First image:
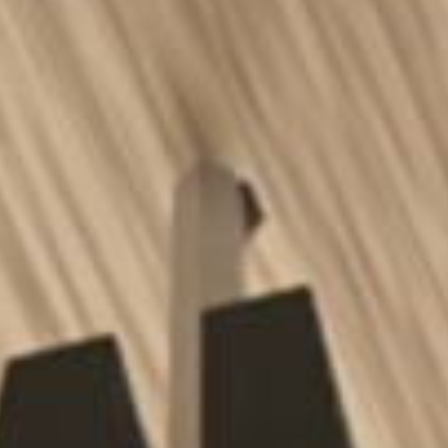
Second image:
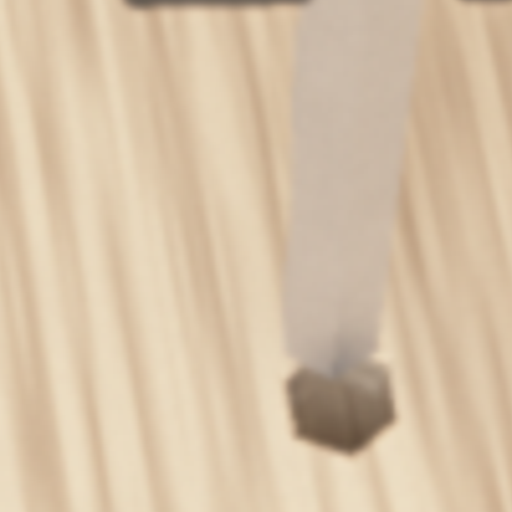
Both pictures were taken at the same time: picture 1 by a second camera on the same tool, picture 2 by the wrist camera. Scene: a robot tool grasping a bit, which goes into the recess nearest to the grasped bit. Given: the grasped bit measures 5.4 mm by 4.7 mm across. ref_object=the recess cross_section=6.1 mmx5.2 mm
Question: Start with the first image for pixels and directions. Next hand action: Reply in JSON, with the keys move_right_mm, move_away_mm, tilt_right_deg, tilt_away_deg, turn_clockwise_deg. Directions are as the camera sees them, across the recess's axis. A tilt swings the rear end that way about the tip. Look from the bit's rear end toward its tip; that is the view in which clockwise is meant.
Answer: {"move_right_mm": 1.2, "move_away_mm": 2.5, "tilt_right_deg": 0, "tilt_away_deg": 0, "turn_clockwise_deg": -9}
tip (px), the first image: (208, 192)
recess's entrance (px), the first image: (224, 213)
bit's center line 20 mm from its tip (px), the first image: (209, 287)
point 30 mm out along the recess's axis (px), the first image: (228, 362)
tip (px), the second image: (330, 330)
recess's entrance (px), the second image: (341, 397)
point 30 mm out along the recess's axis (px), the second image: (362, 191)
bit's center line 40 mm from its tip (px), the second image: (357, 15)
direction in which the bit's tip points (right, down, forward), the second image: [-0.01, 0.43, 0.90]
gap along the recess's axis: 2.7 mm
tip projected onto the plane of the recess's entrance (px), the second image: (328, 347)
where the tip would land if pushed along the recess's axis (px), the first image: (208, 181)

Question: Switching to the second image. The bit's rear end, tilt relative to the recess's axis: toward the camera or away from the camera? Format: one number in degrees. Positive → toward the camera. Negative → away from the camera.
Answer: 0

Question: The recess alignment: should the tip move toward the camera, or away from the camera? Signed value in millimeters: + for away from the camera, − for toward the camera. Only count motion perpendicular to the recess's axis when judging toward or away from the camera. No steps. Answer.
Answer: -2.6

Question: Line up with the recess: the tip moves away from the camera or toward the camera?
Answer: toward
